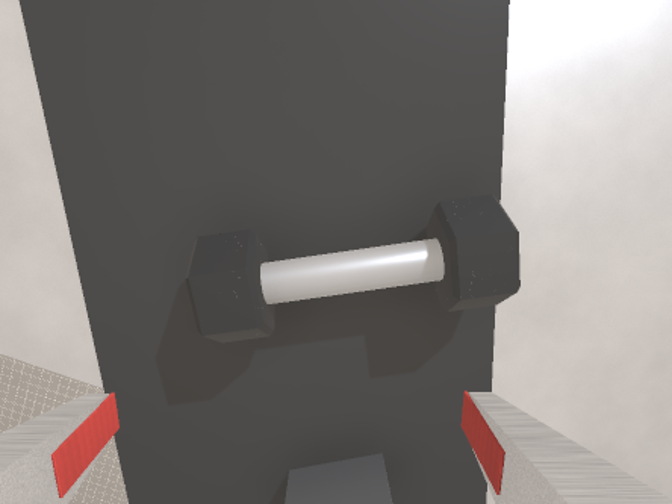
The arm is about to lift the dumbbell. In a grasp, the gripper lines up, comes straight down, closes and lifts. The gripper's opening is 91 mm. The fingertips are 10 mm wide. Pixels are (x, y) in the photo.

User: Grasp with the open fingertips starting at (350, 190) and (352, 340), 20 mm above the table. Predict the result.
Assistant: It's held firmly, and lifts cleanly.
